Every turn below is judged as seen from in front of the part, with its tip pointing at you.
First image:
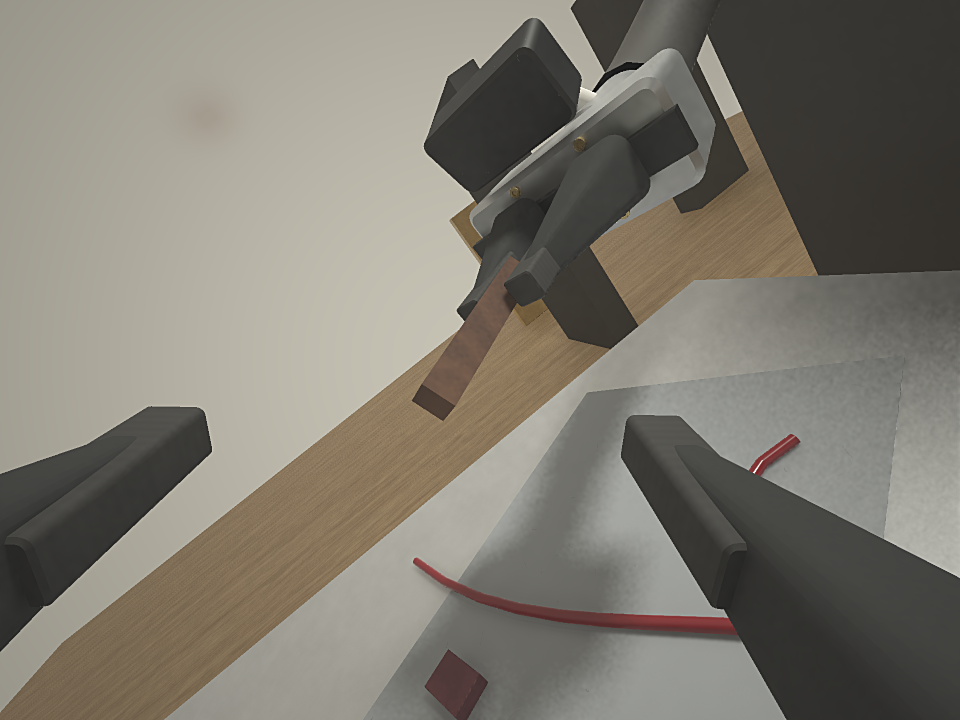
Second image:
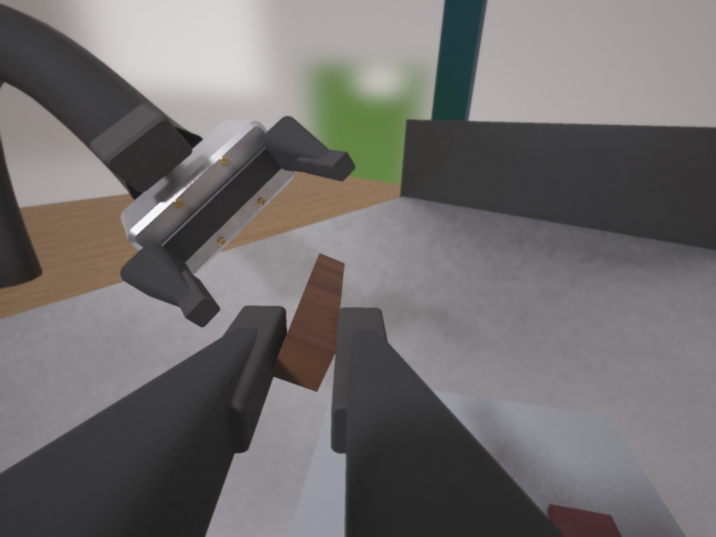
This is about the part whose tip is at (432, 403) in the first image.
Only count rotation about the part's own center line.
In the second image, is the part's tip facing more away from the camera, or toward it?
Away
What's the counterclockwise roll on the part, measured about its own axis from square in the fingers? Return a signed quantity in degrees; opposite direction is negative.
21.7
